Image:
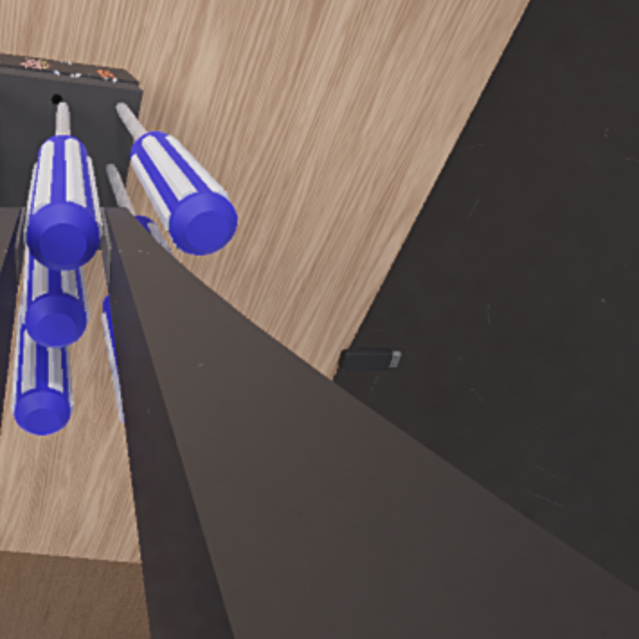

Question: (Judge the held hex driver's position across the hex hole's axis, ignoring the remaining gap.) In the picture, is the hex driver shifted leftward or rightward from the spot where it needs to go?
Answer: It's shifted rightward.
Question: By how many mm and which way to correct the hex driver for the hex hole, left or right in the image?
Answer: 2.7 mm left
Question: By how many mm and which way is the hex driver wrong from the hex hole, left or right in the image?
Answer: 2.7 mm right
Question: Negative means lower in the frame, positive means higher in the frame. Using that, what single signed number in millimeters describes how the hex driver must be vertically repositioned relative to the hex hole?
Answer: +2.8 mm
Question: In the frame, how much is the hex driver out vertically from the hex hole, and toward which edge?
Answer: 2.8 mm, toward the bottom edge
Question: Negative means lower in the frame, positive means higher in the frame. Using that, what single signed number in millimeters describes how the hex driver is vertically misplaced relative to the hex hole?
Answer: -2.8 mm
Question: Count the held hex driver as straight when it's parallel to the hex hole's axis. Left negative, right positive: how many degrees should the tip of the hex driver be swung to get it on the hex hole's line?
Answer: -2°
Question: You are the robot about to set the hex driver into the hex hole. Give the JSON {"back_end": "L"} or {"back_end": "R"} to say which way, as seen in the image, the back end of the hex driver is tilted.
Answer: {"back_end": "L"}
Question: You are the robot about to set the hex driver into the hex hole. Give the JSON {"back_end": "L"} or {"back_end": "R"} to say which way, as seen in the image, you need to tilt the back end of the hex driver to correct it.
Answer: {"back_end": "R"}
